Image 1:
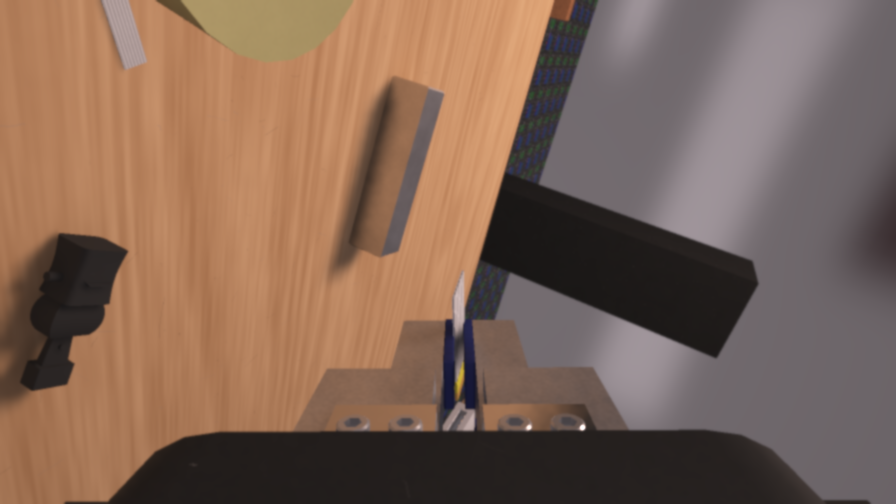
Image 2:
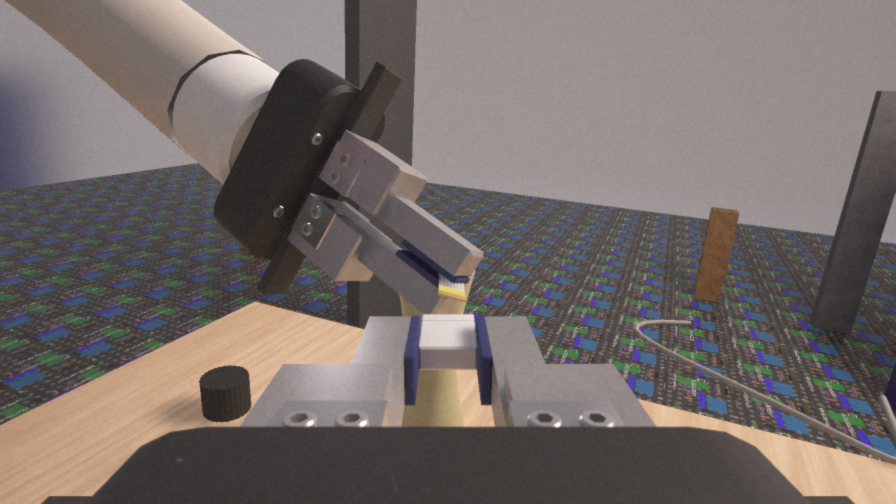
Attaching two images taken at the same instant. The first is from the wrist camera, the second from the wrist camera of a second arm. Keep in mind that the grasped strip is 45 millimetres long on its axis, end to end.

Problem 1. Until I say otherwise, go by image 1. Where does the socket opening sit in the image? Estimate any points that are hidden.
[455, 423]
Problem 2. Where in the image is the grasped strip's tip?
[460, 387]
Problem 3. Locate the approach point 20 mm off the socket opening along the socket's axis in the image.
[454, 391]
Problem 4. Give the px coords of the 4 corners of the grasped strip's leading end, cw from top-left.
[463, 373], [465, 374], [457, 401], [455, 400]
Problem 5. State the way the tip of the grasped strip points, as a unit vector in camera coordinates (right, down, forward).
[0.03, 0.72, 0.69]
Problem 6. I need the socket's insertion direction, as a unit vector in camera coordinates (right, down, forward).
[0.02, 0.72, 0.70]
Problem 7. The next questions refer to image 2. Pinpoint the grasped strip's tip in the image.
[451, 298]
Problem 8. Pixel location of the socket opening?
[447, 324]
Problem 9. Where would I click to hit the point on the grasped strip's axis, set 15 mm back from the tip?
[451, 285]
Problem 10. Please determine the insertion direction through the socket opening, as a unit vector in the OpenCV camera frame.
[0.00, 0.23, -0.97]
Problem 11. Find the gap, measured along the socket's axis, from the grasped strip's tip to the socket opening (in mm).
21.3 mm
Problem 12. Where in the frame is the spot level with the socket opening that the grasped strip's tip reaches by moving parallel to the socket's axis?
[452, 320]
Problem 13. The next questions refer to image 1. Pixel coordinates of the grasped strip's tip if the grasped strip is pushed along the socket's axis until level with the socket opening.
[460, 422]
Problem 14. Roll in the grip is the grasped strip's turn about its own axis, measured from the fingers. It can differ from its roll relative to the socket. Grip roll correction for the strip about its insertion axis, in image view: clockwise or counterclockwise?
counterclockwise
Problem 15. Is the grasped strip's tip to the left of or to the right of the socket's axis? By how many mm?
Right, 1.7 mm
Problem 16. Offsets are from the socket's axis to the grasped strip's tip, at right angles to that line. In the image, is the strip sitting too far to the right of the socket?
Yes
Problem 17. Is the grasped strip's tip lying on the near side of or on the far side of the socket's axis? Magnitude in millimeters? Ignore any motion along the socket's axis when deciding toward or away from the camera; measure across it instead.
Far side, 0.5 mm
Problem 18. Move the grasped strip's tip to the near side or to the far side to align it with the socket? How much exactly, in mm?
Near side, 0.5 mm
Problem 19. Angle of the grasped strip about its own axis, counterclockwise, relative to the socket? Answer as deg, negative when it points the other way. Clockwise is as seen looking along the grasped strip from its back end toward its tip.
16
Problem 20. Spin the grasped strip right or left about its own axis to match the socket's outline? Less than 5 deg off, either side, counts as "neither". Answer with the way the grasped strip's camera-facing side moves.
Left
